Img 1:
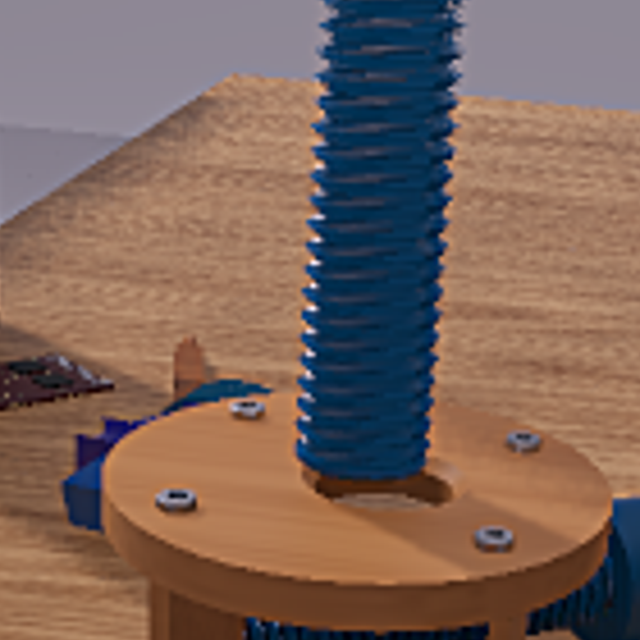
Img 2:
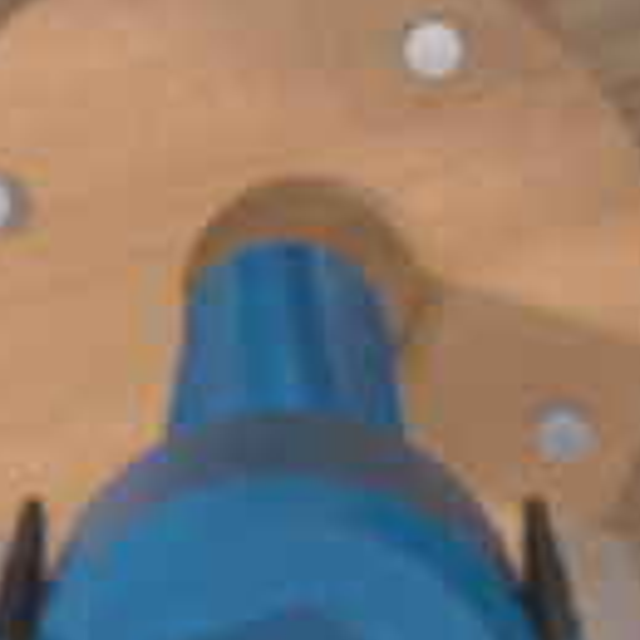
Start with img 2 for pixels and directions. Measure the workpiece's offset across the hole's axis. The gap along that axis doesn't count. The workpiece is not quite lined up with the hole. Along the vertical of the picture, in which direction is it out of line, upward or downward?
Downward
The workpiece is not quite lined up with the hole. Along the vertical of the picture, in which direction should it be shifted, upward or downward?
Upward
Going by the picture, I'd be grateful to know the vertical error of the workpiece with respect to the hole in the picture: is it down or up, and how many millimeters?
Down, 3 mm
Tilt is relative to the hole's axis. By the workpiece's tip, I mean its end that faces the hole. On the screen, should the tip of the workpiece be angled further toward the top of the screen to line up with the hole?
Yes
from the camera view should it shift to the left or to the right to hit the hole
to the right
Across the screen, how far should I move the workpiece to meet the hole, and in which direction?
3 mm to the right
